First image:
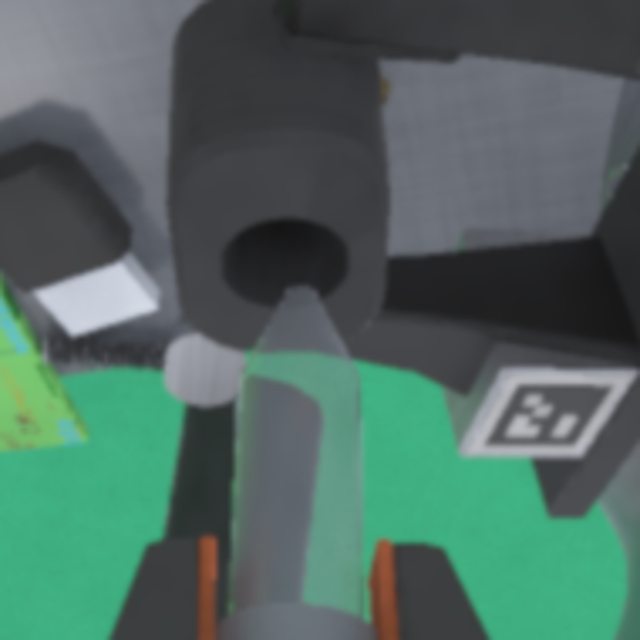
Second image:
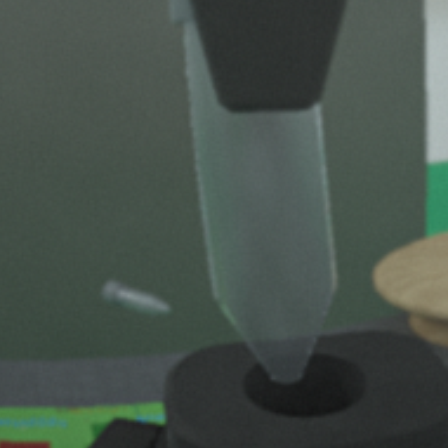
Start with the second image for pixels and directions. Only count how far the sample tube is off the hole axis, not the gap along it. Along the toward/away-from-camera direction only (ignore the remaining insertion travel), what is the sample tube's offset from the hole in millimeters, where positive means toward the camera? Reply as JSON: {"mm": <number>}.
{"mm": 1.8}
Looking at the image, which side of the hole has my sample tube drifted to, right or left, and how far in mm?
Left, 1.7 mm
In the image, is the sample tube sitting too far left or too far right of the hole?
Left
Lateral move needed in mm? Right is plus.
1.7 mm
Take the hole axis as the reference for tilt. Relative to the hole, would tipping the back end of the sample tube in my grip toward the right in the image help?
Yes
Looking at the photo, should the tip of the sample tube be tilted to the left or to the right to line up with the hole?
To the left.
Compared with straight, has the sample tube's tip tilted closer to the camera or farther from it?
Closer to the camera.
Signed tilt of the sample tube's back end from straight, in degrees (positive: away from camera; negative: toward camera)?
+2°
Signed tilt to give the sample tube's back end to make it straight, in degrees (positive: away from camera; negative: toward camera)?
-2°
